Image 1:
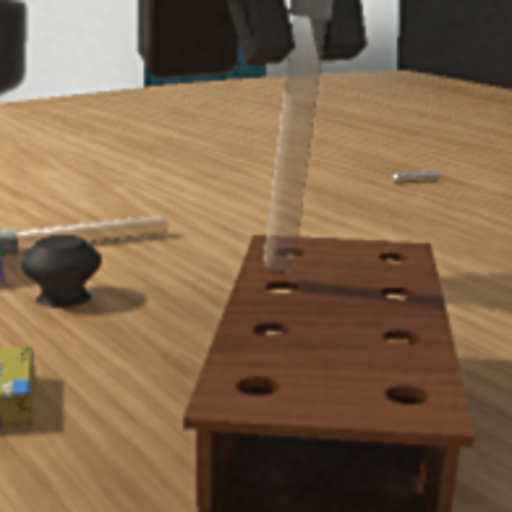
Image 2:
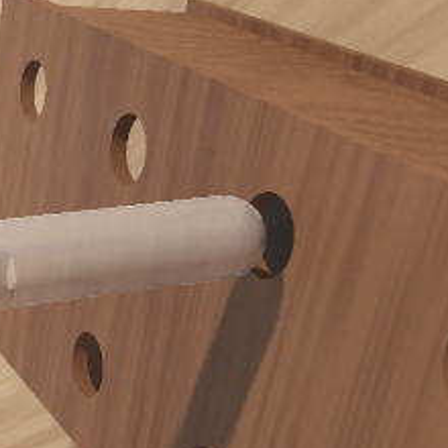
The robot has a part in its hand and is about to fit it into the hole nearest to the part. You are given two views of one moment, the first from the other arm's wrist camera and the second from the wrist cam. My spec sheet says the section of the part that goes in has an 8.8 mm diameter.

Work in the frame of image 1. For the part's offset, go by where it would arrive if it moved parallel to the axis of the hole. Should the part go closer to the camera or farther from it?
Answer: Closer
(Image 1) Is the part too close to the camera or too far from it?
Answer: Too far
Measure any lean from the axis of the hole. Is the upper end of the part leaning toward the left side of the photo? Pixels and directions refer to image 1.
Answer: No
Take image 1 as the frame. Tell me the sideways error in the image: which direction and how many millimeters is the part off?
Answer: Left, 1 mm
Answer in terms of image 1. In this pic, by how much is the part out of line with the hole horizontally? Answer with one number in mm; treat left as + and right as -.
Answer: +1 mm
